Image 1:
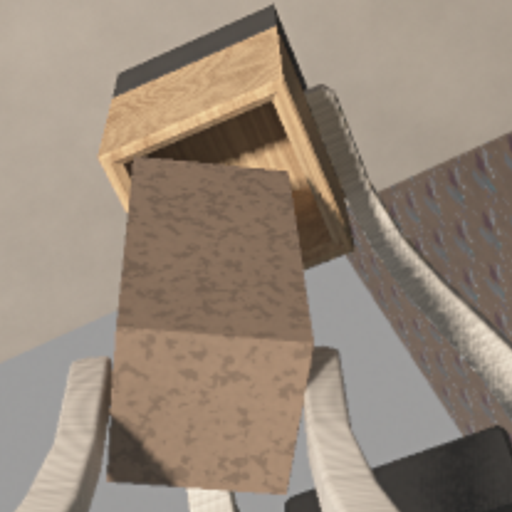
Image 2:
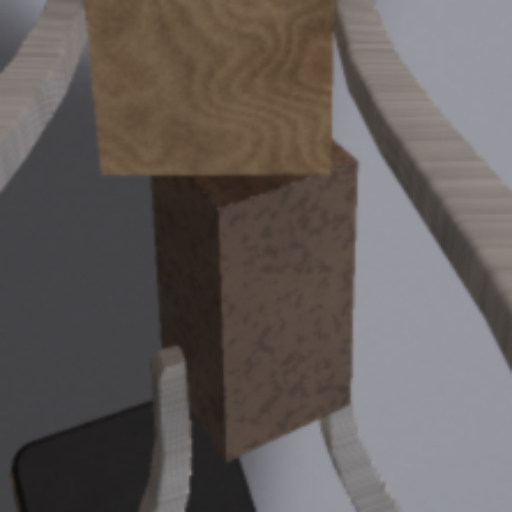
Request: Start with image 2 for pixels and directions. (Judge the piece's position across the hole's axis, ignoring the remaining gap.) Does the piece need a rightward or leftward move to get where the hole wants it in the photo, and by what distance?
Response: Leftward, 4.1 mm
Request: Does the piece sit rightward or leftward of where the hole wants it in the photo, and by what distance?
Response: Rightward, 4.1 mm
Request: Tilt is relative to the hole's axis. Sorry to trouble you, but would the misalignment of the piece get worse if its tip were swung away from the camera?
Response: Yes
